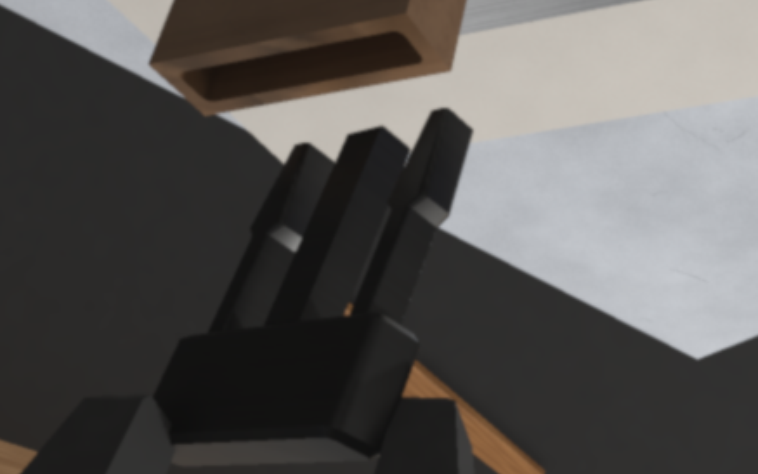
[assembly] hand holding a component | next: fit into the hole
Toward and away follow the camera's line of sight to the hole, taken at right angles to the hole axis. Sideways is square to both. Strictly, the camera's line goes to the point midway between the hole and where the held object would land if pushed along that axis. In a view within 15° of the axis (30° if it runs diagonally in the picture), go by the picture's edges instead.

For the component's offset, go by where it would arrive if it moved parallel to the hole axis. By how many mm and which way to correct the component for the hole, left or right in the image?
11.9 mm left
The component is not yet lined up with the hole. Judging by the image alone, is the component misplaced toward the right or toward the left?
Toward the right
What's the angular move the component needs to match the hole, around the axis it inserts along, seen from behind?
13.1 degrees clockwise
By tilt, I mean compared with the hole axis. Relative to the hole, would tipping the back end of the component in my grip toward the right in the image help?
Yes
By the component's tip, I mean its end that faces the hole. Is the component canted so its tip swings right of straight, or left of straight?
Right
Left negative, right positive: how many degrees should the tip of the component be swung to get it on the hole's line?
-6.8°
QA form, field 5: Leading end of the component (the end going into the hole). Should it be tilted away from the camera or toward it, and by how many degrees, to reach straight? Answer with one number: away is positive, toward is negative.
5.6°
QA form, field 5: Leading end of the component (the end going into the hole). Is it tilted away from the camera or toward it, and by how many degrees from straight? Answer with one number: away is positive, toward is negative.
-5.6°
